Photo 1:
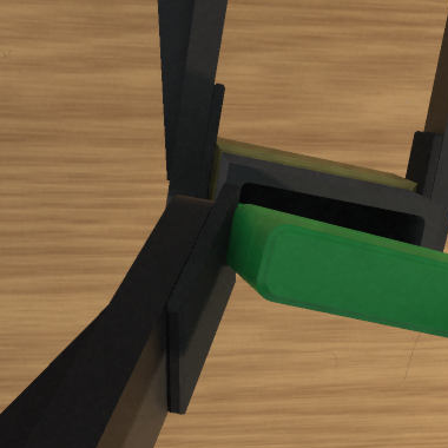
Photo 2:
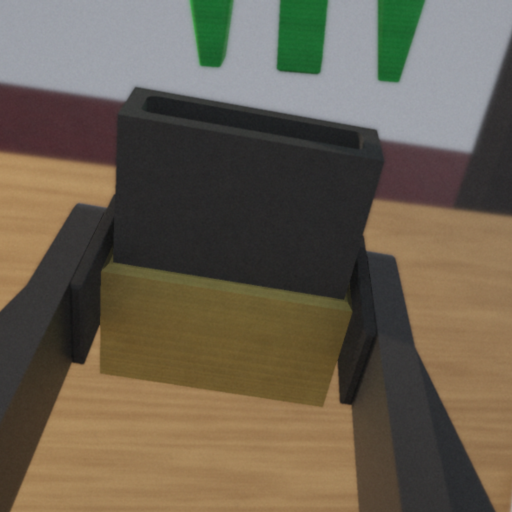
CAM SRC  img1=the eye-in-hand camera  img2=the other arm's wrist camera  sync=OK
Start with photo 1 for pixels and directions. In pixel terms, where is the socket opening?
(333, 219)
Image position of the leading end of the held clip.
(307, 238)
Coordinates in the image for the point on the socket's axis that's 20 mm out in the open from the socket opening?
(355, 238)
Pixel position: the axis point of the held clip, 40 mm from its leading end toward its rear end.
(394, 284)
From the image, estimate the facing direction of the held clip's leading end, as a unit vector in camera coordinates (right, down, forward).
[-0.37, -0.23, 0.90]
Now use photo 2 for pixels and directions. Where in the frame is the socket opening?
(255, 122)
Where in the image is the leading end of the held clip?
(299, 67)
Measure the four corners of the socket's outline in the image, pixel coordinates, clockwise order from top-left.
(148, 94), (362, 132), (365, 150), (139, 110)
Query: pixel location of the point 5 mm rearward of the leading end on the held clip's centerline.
(302, 30)
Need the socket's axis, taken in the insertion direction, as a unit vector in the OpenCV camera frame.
[-0.16, 0.78, 0.60]
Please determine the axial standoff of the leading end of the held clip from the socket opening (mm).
8 mm
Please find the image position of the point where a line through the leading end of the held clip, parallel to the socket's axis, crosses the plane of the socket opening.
(289, 120)
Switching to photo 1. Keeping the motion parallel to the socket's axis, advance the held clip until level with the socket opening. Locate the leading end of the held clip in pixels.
(301, 230)
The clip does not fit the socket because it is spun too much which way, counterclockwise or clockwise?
clockwise
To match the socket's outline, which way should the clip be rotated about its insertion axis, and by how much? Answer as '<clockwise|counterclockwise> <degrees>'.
counterclockwise 4
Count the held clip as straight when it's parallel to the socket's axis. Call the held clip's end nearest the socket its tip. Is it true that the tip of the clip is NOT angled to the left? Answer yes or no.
no
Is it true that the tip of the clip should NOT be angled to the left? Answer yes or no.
yes
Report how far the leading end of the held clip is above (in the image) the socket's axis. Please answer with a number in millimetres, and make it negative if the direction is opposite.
-2
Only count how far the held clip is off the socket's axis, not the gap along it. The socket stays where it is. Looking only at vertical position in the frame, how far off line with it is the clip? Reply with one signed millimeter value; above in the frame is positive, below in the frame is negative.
-2 mm
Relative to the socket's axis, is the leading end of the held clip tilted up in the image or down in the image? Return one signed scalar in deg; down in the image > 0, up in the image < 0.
1
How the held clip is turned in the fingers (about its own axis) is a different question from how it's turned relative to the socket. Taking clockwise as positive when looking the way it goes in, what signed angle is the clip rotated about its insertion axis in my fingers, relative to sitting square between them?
6°
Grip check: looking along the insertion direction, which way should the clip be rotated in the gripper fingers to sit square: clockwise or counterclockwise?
Counterclockwise
